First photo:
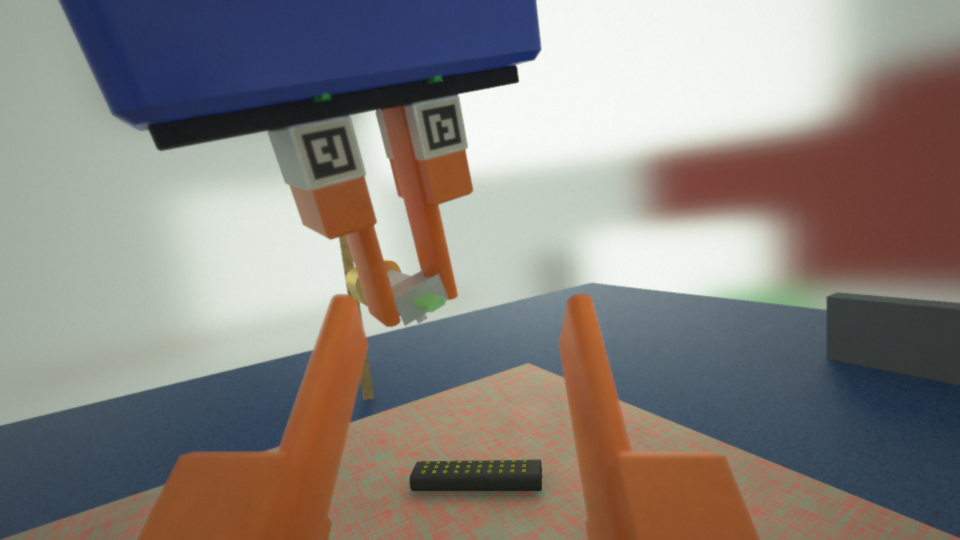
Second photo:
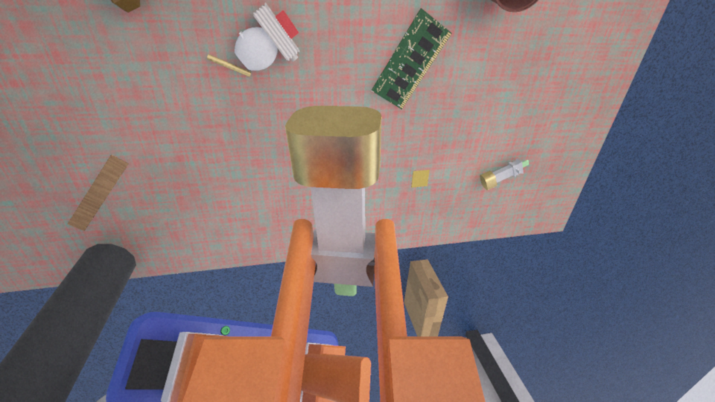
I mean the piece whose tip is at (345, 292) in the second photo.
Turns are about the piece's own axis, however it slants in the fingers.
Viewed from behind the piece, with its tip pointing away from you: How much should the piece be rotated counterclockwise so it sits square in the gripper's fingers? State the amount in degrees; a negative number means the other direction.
7

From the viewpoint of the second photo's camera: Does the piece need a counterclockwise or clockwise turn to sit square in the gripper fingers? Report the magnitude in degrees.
7° counterclockwise
